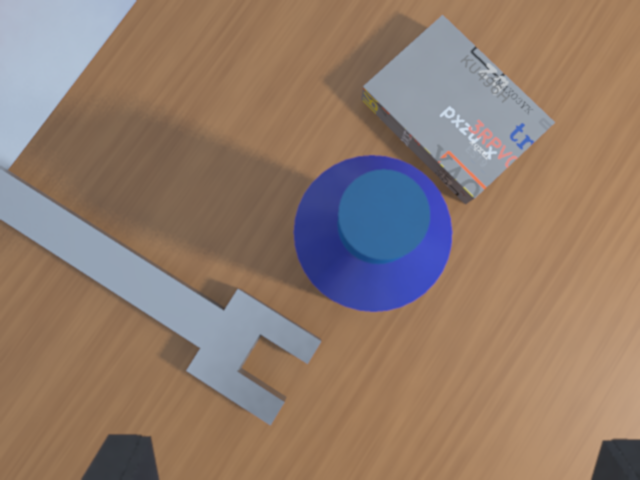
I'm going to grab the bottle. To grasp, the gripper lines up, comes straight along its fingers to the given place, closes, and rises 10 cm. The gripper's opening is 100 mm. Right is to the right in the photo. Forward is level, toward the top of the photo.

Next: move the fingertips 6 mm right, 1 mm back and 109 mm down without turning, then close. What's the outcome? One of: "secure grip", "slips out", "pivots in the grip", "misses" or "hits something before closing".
misses
